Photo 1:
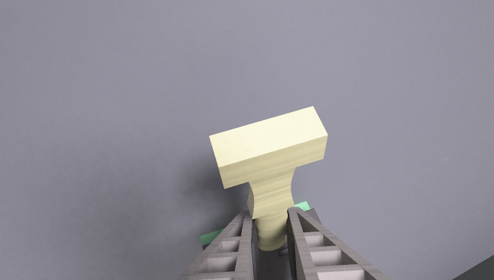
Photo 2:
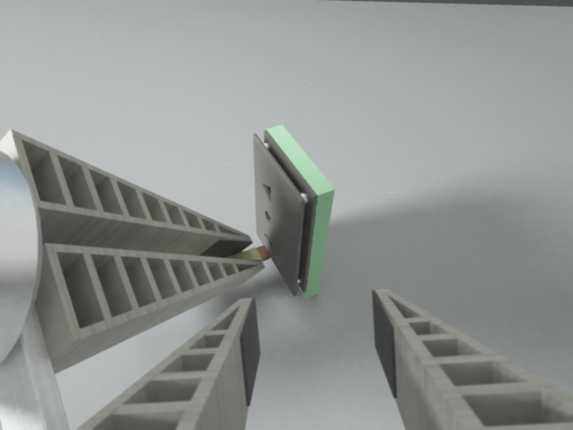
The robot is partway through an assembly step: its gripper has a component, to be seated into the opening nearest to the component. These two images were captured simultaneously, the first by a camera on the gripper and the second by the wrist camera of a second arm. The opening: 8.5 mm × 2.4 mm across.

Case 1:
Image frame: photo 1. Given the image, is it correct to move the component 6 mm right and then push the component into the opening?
Not yet. Tilt the component's rear end 4.0 degrees away from the camera, pivoting on its leading end. Then make that move, and push it straight in.
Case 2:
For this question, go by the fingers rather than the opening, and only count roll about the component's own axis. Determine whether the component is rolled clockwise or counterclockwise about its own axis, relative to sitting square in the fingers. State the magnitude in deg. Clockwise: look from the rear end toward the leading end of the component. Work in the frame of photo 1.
Counterclockwise, 14.7 degrees
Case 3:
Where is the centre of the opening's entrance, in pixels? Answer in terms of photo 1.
(288, 249)
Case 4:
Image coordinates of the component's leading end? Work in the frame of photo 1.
(272, 246)
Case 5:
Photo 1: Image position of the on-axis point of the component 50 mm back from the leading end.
(269, 187)
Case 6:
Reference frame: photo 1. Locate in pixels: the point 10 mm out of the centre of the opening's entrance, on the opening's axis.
(289, 239)
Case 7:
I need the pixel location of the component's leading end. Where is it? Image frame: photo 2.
(267, 251)
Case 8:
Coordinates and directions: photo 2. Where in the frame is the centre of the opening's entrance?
(267, 239)
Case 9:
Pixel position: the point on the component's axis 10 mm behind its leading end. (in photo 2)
(250, 257)
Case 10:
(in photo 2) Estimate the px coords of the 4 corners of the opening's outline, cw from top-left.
(264, 232), (271, 243), (271, 246), (264, 235)
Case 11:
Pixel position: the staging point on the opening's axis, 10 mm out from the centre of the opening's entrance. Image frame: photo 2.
(251, 245)
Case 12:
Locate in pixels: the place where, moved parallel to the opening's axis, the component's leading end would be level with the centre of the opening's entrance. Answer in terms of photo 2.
(272, 249)
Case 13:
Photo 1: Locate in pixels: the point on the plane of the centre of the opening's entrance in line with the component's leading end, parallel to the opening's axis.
(272, 249)
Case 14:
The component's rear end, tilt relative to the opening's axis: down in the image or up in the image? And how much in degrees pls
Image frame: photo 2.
Up, 1.1 degrees
